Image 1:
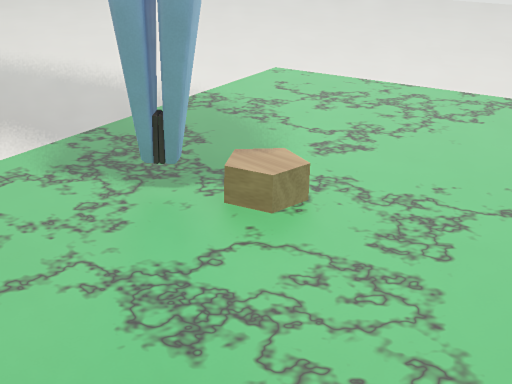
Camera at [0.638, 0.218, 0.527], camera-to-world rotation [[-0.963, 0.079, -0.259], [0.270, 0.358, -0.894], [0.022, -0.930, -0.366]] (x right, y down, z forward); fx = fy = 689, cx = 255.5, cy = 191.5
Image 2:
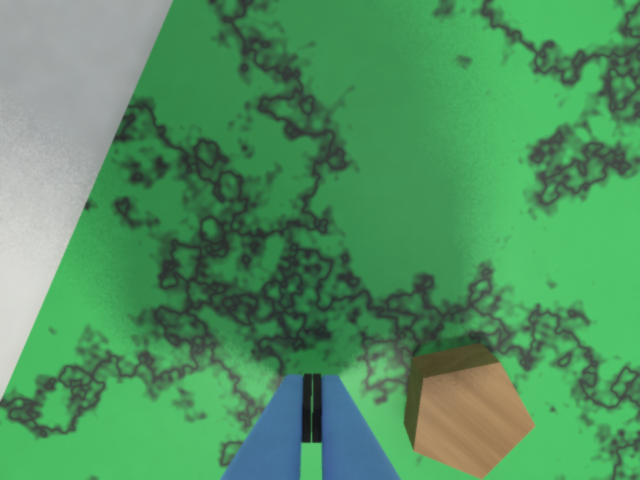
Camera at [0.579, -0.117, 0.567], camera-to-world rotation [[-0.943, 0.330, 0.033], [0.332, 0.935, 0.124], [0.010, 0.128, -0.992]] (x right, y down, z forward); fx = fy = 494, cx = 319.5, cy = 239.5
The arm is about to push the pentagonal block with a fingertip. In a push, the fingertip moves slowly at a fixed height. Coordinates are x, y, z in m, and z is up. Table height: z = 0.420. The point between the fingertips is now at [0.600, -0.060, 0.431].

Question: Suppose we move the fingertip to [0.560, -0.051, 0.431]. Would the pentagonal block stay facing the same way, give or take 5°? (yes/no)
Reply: no

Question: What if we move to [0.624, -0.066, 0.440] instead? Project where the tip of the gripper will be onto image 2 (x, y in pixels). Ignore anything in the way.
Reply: [220, 411]

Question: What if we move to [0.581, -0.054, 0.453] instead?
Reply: [394, 423]
